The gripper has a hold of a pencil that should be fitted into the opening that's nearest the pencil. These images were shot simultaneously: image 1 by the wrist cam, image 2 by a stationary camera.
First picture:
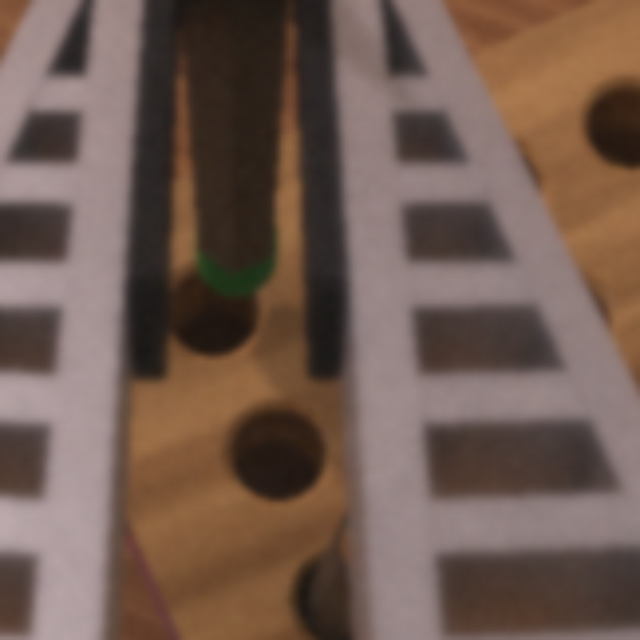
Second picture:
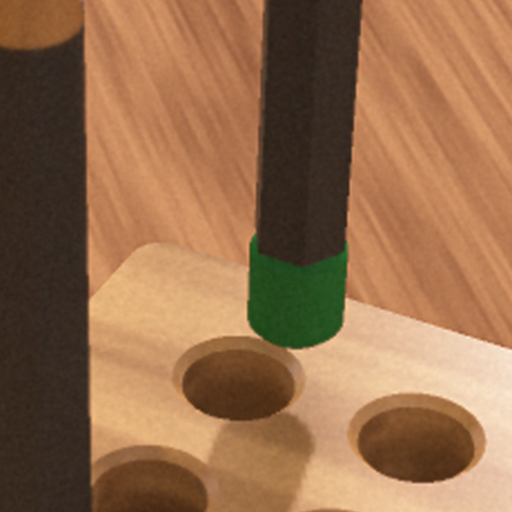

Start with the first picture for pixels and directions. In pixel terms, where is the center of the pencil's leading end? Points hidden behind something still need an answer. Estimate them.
(236, 259)
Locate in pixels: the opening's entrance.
(213, 309)
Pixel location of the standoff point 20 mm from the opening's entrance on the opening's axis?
(210, 262)
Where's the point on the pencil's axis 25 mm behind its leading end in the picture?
(236, 190)
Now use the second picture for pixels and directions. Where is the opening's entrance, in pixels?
(238, 377)
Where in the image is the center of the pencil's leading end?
(294, 326)
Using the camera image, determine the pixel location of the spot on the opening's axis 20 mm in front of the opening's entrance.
(245, 198)
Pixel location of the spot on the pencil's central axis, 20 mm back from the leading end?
(304, 141)
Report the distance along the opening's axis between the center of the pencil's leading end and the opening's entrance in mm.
5.6 mm
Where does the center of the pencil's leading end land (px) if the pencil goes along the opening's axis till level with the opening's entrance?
(292, 373)
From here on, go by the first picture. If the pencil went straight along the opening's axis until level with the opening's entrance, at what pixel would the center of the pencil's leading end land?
(236, 272)
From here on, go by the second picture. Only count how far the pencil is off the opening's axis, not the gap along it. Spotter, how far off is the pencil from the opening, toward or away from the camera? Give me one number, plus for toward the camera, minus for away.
-0.9 mm
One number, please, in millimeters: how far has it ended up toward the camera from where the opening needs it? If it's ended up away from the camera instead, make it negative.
-0.9 mm
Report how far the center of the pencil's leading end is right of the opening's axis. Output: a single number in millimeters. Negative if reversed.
4.9
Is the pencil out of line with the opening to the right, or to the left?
right
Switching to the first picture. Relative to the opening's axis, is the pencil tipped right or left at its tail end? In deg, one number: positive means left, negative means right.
0.0
